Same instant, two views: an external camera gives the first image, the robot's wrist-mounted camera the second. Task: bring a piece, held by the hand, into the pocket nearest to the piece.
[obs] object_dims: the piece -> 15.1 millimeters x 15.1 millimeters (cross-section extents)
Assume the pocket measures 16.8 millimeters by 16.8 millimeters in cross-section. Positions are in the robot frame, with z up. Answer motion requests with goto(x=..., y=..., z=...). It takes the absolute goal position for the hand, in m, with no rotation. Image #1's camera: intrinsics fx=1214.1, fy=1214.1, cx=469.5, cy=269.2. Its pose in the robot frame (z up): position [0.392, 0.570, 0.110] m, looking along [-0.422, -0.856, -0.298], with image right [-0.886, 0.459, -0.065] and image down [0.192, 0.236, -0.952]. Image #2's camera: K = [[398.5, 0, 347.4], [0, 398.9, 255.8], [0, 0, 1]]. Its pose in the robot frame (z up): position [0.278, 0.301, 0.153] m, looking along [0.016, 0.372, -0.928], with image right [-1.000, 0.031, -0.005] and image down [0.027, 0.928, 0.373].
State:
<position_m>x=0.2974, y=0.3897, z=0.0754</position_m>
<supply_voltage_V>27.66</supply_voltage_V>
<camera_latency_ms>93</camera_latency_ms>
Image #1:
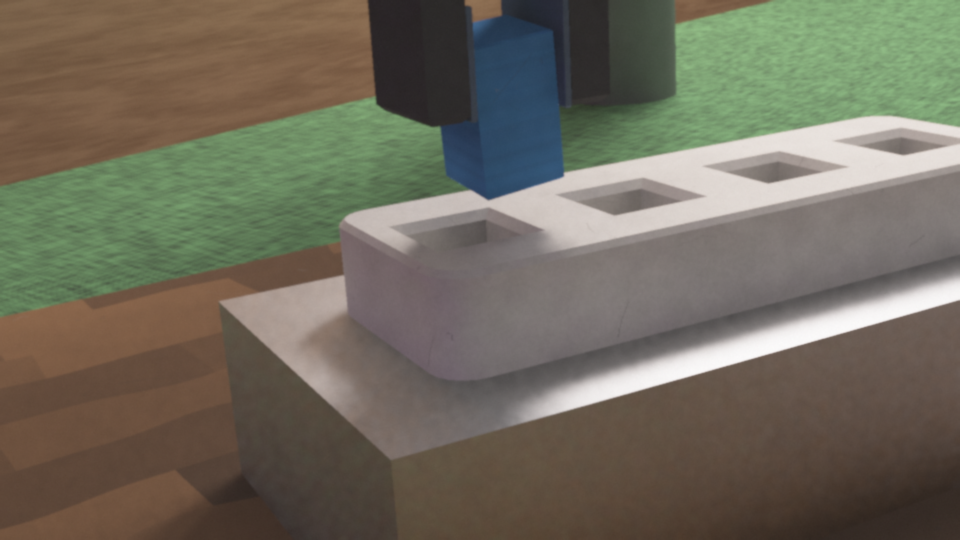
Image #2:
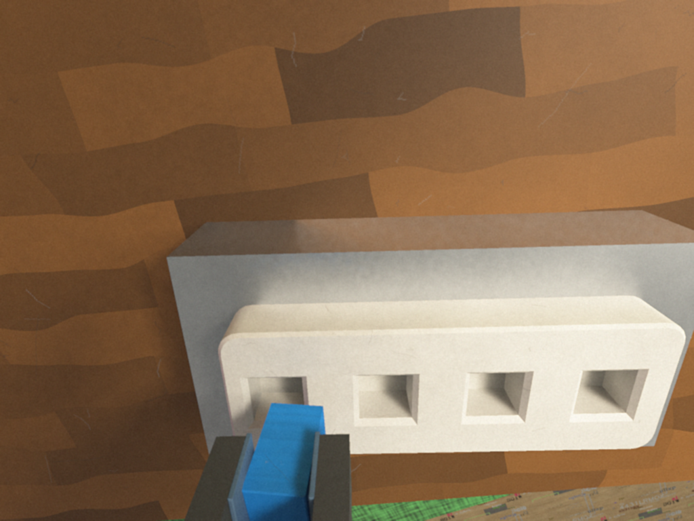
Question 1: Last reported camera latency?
93 ms
